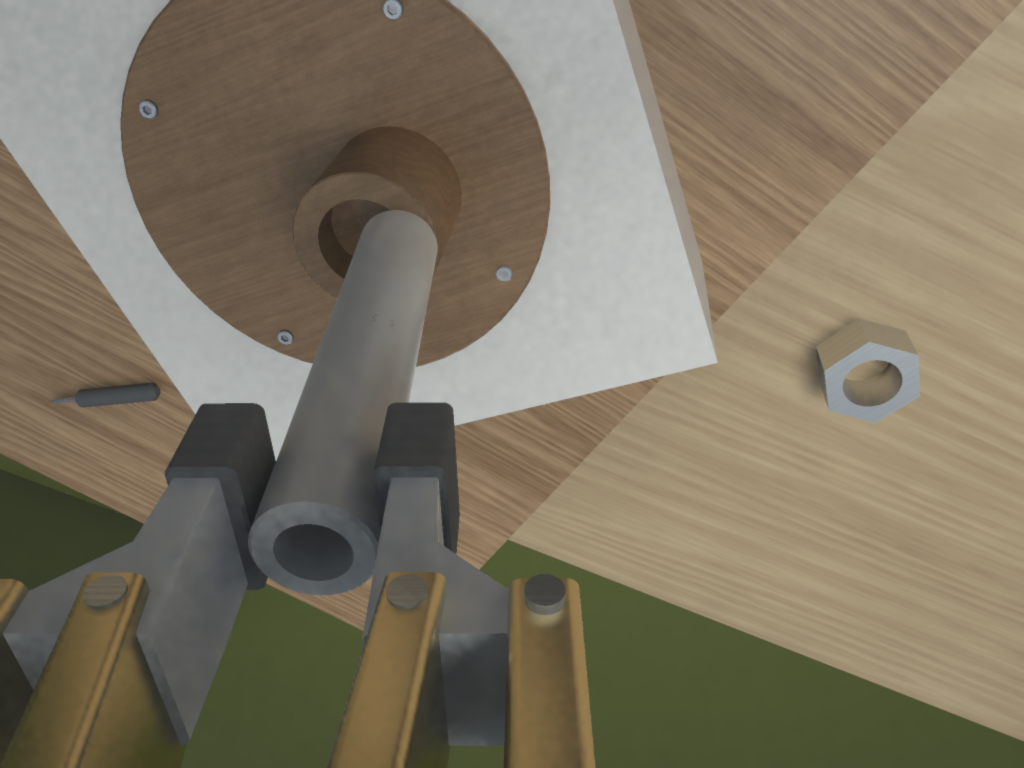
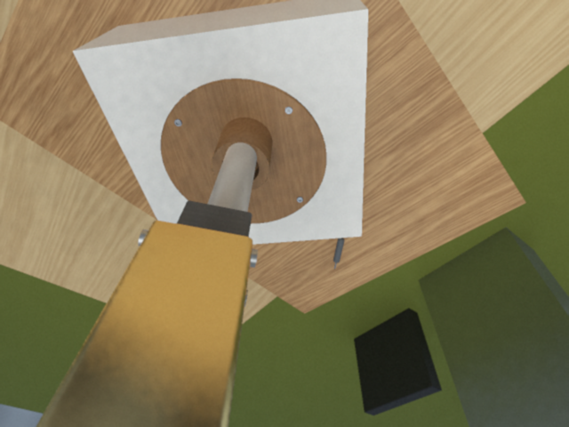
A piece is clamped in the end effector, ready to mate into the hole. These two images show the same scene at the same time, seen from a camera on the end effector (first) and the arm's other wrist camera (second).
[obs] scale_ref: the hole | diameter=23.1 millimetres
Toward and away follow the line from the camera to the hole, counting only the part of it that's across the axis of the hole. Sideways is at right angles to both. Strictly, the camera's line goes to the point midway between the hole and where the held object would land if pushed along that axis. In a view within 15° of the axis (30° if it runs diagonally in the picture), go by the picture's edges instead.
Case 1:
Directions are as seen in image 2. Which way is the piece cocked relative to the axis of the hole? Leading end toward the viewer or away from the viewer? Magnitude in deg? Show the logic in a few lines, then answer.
Leading end at [241, 157]
50 mm back along its center line: [229, 202]
If it were straight, that would be at [228, 211]
The difference has a component of 8.6 px toward the viewer
At about 1.59 px/mm, that's 8.6 / 1.59 = 5.4 mm
Its tail end leans asin(5.4 / 50) = 6° that way, so its leading end points away from the viewer
=> Away, 6°

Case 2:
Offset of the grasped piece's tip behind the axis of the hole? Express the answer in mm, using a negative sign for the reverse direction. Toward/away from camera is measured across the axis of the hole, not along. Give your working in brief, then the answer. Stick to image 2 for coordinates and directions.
Image 2: leading end at [241, 157], hole at [240, 168]
Image 1: leading end at [398, 246], hole at [365, 244]
Let g be the gap along the axis, d the offset away from image 2's camera, and s the offset to the right in image 2
s ≈ -0.9 mm
In image 2 it looks -6.5 mm out along the axis: 0.56 g + 0.83 d = -6.5
In image 1 it looks 6.9 mm across the axis (right is positive): -0.86 d + 0.51 s = 6.9
Solving: g = 1.1 mm, d = -8.6 mm
=> -8.6
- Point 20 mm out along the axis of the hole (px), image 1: [341, 284]
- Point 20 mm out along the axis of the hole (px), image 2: [236, 187]
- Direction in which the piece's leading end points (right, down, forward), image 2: [0.01, -0.57, 0.82]
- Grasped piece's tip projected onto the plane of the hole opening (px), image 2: [241, 156]
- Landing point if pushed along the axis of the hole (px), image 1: [399, 244]

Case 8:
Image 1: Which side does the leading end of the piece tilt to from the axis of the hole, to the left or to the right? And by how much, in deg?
Left, 5°
